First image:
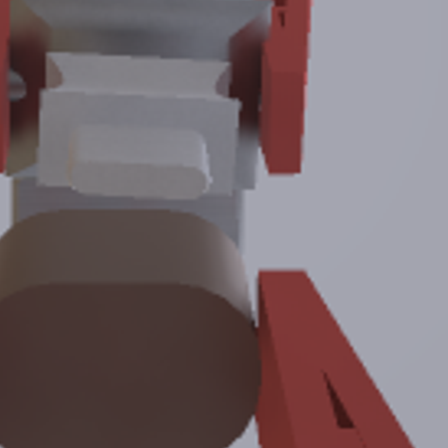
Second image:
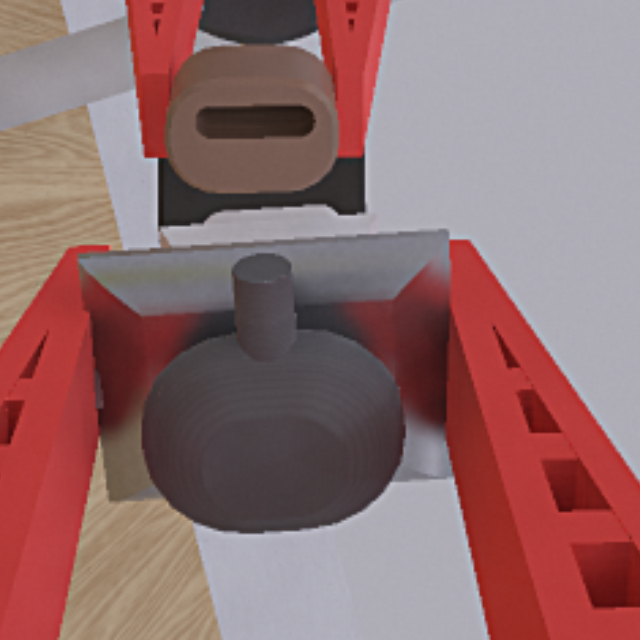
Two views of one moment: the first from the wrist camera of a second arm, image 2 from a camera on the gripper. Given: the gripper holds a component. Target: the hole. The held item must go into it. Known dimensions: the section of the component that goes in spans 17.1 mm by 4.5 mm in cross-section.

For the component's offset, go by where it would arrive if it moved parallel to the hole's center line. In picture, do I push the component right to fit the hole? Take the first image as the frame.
No
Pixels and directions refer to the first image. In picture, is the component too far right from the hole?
Yes
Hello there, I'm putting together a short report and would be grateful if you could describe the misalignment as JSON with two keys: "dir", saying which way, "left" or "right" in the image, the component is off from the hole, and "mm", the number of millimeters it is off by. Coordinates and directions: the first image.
{"dir": "right", "mm": 2}
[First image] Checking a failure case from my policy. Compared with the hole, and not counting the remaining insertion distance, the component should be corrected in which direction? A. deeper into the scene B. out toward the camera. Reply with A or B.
A
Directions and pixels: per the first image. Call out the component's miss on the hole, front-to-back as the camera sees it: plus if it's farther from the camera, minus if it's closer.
-1 mm
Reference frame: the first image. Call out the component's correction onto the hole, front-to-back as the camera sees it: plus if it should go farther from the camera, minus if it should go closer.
+1 mm
